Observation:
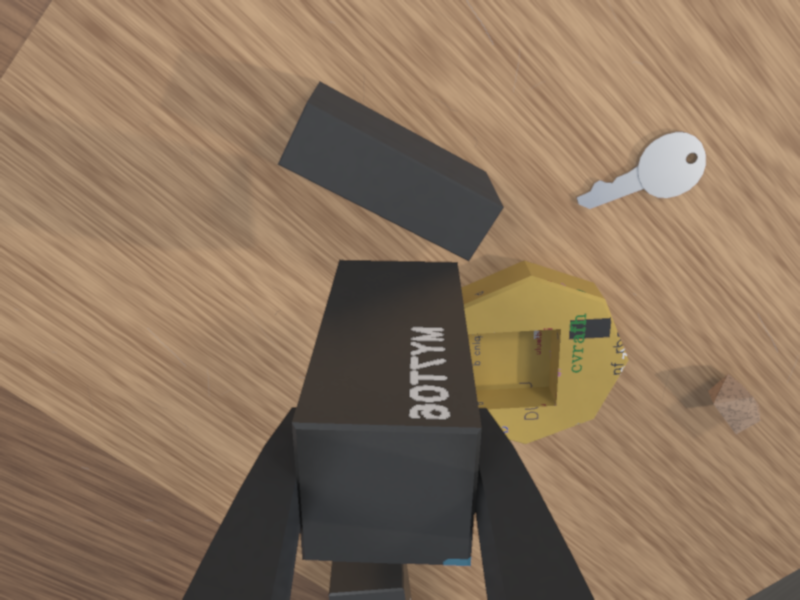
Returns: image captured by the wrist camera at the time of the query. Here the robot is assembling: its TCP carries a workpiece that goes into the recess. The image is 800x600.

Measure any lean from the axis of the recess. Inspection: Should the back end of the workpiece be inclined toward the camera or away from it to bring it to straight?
The back end should be inclined 2° away from the camera.
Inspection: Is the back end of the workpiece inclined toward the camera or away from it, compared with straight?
The back end is inclined 2° toward the camera.
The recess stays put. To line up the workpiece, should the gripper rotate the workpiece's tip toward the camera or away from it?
Rotate the tip 2° toward the camera.
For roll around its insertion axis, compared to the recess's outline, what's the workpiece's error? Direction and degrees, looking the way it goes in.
Clockwise 4°
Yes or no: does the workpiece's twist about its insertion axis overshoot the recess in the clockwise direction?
Yes
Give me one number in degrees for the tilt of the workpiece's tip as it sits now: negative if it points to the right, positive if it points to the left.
-2°
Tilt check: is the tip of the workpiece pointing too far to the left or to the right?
right
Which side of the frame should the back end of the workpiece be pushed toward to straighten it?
Right
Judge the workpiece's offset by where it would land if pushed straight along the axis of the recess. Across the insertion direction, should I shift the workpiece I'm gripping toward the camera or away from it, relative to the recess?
I should shift it away from the camera.
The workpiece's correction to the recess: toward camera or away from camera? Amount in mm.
Away from camera, 56.1 mm.
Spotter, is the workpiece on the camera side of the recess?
Yes
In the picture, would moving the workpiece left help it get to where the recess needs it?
No
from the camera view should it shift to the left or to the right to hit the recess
to the right
